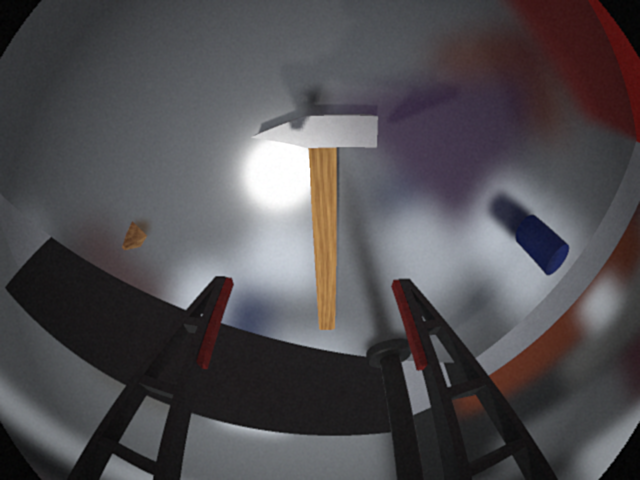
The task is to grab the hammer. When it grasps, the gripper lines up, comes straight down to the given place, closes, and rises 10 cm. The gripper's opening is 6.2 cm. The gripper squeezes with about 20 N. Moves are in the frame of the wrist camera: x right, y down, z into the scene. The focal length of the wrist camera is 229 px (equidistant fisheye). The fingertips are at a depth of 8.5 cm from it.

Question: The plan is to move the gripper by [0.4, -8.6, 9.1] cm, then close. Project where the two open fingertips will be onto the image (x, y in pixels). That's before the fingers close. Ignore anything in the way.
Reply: [283, 153] and [359, 155]

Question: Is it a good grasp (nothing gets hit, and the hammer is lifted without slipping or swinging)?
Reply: No.

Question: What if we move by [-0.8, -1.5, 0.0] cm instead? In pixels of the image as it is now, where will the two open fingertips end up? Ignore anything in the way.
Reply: [214, 241] and [372, 243]

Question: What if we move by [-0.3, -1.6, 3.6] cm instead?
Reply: [251, 238] and [366, 240]
